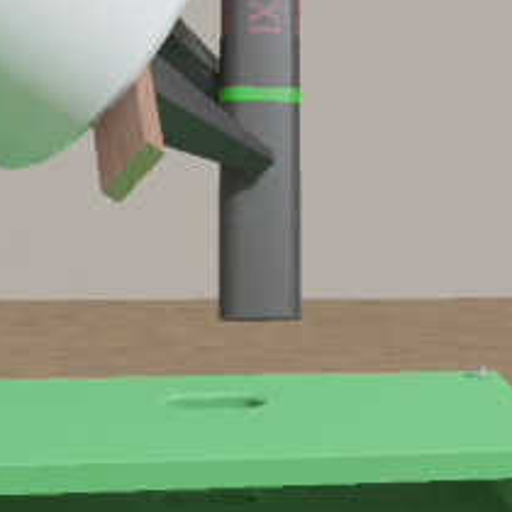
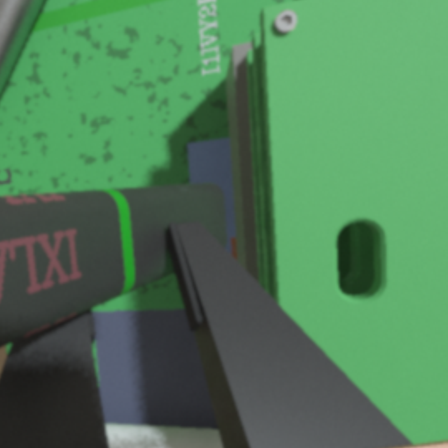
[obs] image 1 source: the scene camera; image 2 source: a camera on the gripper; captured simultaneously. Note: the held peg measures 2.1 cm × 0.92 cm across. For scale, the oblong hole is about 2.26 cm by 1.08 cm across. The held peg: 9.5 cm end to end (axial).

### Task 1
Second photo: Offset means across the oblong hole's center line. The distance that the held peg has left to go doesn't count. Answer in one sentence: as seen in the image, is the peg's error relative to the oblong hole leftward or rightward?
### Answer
Its error is leftward.

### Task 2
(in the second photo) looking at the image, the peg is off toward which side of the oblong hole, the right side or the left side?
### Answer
the left side

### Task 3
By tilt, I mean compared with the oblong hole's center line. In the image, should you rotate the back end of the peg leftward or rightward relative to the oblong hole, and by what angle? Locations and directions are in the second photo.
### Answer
Rightward, 20.3°

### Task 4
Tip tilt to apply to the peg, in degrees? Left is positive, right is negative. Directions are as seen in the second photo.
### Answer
+20.3°

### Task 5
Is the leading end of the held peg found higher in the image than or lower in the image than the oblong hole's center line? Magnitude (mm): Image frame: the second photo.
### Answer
11.6 mm higher

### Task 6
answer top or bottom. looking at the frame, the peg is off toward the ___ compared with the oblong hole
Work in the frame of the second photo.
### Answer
top

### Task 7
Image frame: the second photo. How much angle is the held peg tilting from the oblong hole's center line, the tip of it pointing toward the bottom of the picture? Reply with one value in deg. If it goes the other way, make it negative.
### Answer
-2.4
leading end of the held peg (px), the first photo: [259, 319]
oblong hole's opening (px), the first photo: [214, 400]
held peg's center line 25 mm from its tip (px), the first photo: [259, 219]
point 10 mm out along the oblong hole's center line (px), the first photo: [216, 357]
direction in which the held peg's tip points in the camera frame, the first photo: [0.04, 0.94, -0.34]
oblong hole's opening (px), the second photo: [359, 261]
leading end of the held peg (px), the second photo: [209, 219]
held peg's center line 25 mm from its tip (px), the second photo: [173, 228]
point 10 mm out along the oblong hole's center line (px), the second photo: [372, 266]
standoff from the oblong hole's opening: 9.0 mm
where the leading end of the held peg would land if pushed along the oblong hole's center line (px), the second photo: [209, 217]
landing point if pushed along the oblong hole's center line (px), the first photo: [257, 355]

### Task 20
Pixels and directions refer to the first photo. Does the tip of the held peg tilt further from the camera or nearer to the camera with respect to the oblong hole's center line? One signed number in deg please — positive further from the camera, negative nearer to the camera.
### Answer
-20.2

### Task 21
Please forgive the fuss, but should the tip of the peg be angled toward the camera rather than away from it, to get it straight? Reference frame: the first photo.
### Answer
No
